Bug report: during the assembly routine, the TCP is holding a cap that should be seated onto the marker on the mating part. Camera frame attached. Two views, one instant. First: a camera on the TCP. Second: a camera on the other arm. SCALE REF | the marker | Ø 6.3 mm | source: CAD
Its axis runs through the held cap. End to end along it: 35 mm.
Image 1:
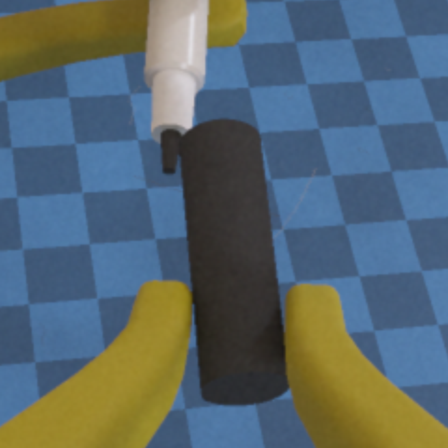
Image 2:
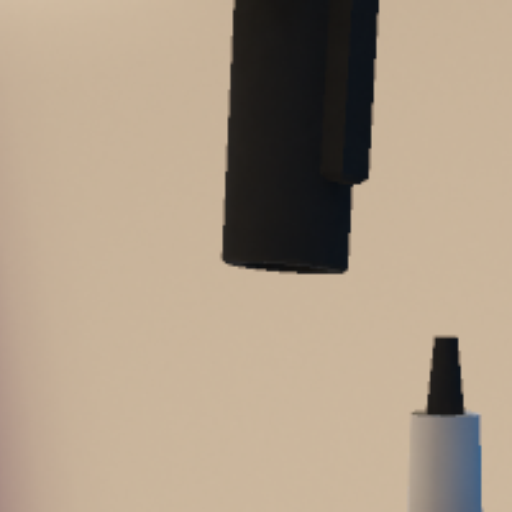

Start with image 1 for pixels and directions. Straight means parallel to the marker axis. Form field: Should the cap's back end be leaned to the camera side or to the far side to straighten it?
The back end should be leaned 1.6° to the camera side.
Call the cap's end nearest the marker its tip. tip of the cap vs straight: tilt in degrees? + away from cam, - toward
-1.6°
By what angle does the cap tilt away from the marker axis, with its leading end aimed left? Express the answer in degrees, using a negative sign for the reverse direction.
7.0
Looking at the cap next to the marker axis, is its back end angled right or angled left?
right
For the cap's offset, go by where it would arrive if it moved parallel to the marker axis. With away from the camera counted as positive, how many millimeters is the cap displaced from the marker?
-15.8 mm
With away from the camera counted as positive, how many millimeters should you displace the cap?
15.8 mm
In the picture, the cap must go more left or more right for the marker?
More left
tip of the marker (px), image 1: (169, 171)
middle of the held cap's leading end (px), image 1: (219, 140)
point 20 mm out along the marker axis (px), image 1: (161, 296)
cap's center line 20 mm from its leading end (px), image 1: (233, 277)
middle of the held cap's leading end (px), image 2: (284, 267)
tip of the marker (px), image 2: (446, 337)
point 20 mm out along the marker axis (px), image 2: (448, 79)
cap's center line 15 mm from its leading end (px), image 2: (294, 87)
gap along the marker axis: 5.0 mm
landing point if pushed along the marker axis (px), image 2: (285, 327)
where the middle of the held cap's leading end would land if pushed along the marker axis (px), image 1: (220, 108)
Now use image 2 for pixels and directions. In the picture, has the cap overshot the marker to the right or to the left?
It has overshot to the left.
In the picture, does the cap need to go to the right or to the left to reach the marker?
It needs to go to the right.
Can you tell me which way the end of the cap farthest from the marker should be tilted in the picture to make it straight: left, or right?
Left
